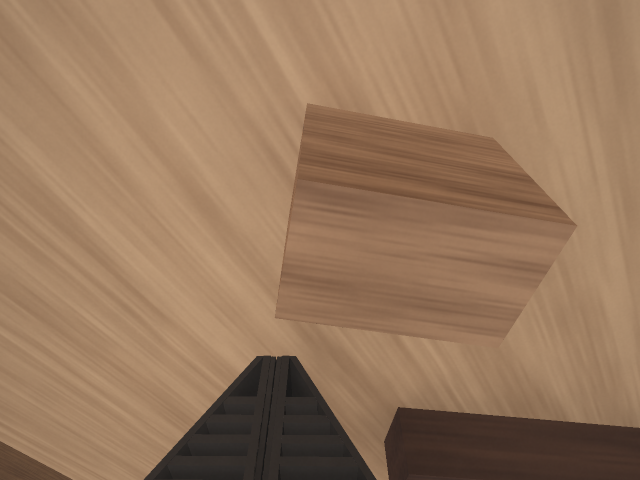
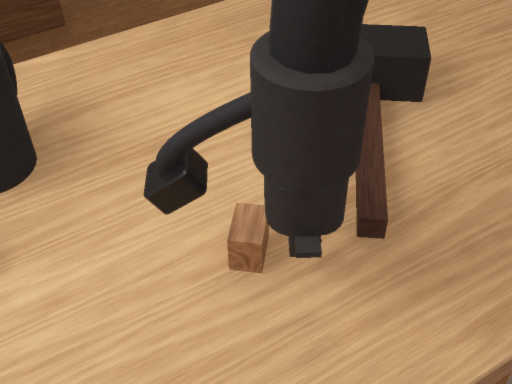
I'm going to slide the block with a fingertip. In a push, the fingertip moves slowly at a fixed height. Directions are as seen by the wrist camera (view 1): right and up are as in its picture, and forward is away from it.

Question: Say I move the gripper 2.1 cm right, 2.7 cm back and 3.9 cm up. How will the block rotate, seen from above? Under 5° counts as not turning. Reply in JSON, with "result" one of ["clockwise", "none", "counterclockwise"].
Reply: {"result": "clockwise"}

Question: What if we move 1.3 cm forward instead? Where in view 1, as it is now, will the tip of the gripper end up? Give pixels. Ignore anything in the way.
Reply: (284, 362)

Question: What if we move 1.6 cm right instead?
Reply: (349, 379)
